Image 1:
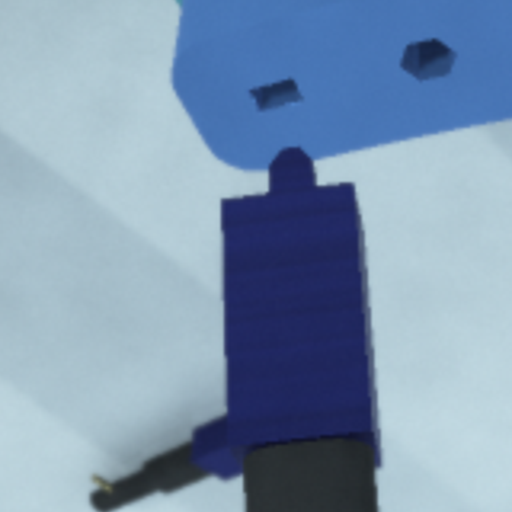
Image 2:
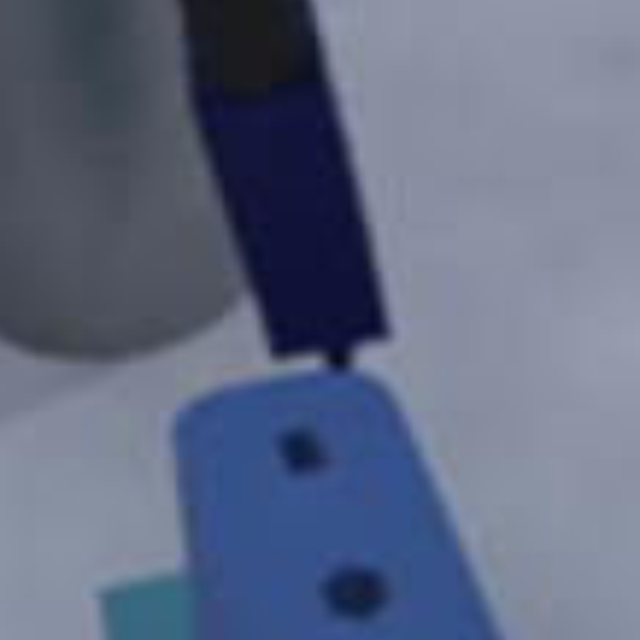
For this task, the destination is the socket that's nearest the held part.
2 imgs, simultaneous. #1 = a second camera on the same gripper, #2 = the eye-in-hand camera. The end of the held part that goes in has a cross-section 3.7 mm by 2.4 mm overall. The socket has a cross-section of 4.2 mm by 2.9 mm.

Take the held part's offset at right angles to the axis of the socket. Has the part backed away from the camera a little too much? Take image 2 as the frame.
No
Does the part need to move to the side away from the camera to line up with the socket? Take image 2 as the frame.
Yes
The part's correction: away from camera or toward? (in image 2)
Away from the camera.
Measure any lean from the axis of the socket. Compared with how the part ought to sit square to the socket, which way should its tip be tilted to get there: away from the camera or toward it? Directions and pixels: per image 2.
Toward it
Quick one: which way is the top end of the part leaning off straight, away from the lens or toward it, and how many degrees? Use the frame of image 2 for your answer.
Toward the lens, 3.0°
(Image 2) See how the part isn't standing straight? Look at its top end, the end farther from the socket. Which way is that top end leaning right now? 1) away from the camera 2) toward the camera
2
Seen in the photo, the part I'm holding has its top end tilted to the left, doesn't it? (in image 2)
Yes
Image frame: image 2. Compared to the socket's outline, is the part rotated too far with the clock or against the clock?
with
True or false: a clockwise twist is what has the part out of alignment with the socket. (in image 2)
True
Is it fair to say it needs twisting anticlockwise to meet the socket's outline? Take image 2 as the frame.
Yes
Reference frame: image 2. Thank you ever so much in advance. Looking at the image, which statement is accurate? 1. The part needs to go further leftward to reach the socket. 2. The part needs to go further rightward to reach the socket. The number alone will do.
1
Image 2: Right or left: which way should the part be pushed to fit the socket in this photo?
It should be pushed to the left.
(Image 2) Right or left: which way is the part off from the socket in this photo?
It's off to the right.
